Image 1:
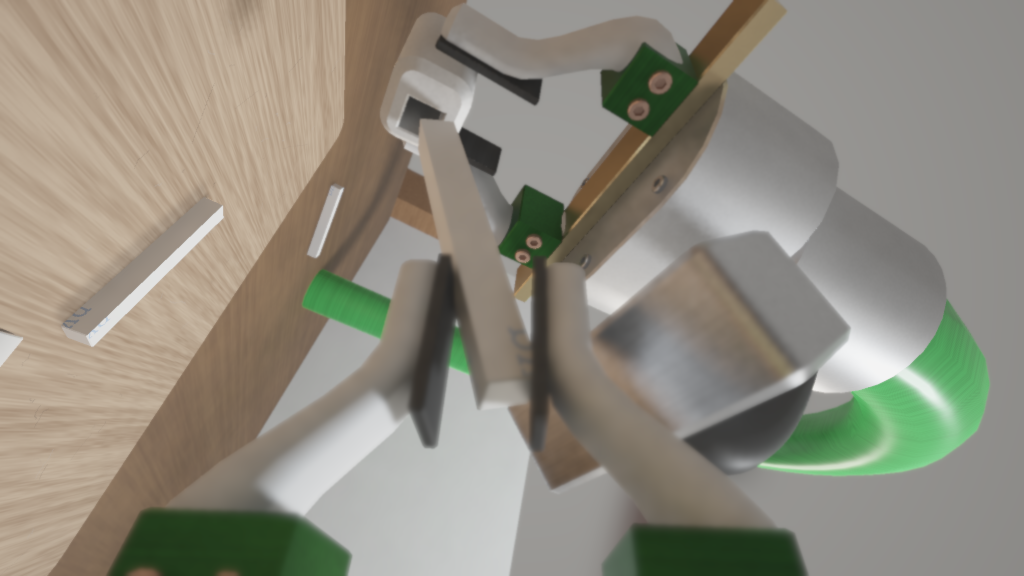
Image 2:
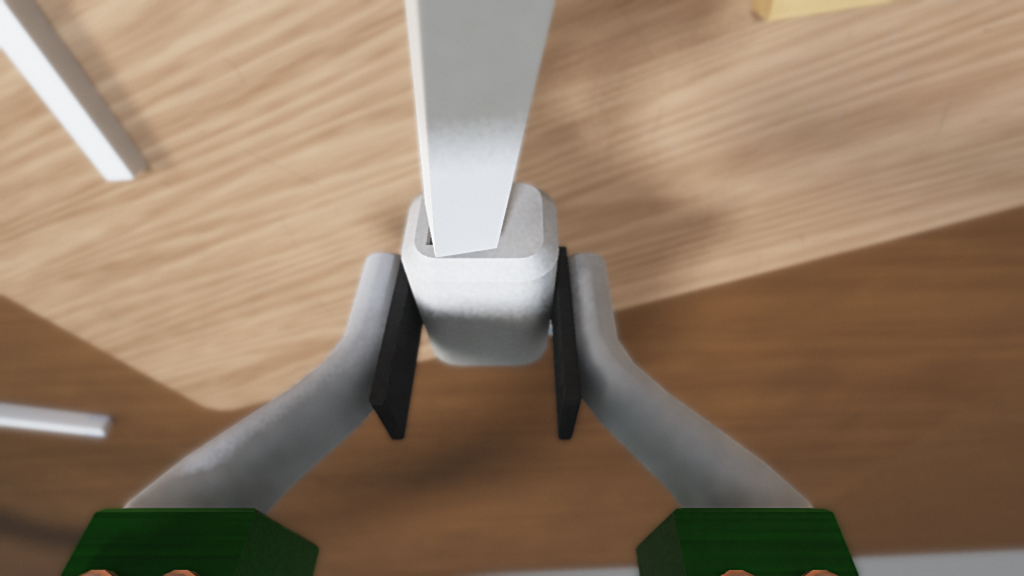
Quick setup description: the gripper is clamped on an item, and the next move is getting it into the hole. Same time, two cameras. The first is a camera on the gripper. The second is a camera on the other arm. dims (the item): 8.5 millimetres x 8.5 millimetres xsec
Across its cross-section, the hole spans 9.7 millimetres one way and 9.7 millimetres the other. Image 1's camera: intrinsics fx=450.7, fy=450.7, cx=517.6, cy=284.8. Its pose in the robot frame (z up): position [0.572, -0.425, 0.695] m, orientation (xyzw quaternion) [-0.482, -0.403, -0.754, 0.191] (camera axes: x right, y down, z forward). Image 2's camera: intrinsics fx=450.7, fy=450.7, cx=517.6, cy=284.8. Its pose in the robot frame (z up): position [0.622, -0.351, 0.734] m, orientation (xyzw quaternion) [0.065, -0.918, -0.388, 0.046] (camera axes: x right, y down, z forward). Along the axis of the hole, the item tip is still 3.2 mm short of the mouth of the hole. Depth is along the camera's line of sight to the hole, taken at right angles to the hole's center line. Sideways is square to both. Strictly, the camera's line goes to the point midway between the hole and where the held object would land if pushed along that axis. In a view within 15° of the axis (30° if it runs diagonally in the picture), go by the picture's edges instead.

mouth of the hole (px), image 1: (420, 120)
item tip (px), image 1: (435, 134)
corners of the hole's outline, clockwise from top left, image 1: (408, 96), (444, 113), (432, 143), (397, 127)
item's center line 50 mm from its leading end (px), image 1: (474, 273)
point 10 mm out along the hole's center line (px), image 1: (413, 142)
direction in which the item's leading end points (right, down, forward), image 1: [-0.26, -0.73, 0.63]
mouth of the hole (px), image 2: (464, 218)
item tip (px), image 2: (460, 226)
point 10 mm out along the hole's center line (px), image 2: (457, 166)
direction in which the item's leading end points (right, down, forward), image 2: [-0.14, 0.34, 0.93]
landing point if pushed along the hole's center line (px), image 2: (462, 241)
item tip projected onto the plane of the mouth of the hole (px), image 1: (437, 128)
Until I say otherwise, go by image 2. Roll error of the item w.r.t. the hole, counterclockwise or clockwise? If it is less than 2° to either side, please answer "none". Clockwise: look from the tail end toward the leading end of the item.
counterclockwise
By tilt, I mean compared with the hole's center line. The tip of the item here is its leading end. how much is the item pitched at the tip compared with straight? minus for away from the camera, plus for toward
-16°
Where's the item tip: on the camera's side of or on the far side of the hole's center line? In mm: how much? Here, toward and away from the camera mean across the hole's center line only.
camera's side, 4.5 mm
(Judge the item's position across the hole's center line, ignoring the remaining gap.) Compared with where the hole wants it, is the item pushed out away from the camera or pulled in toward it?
Pulled in
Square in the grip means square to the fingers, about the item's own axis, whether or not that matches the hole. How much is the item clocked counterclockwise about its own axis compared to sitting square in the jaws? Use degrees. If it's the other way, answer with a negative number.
-13
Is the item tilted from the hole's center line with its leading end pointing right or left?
left
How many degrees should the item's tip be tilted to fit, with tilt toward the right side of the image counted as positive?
5°
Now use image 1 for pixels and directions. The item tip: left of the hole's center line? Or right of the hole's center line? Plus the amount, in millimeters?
right, 4.5 mm
